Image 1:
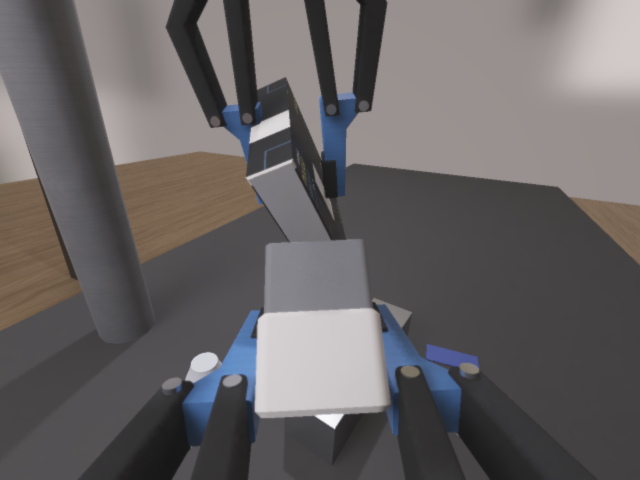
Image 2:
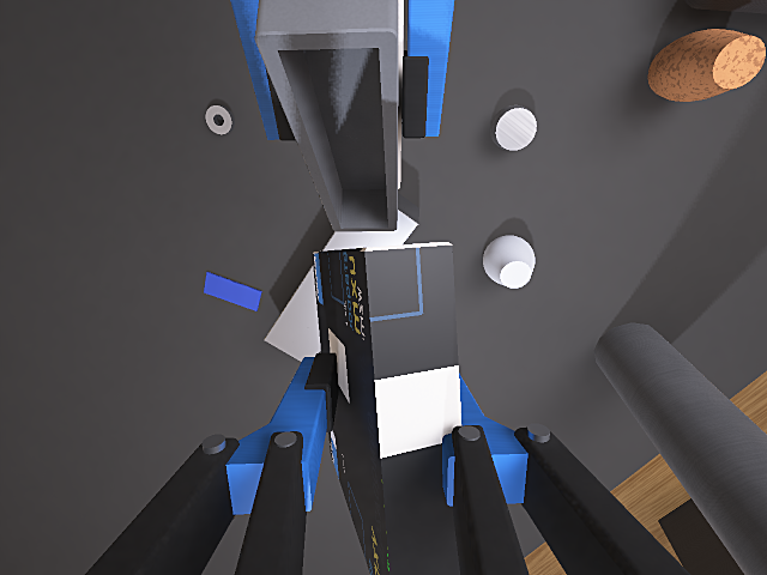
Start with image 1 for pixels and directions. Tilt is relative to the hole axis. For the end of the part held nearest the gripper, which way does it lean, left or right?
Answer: left
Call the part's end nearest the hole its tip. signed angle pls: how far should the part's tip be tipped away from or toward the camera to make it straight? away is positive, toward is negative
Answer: +21°
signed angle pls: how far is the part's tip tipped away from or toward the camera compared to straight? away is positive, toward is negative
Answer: -21°
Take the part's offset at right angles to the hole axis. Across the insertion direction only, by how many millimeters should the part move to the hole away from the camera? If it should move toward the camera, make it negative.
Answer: -7.2 mm
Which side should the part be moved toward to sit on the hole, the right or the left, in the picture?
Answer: right
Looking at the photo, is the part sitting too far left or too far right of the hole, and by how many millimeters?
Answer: Too far left, 1.6 mm
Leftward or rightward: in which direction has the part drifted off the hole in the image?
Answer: Leftward
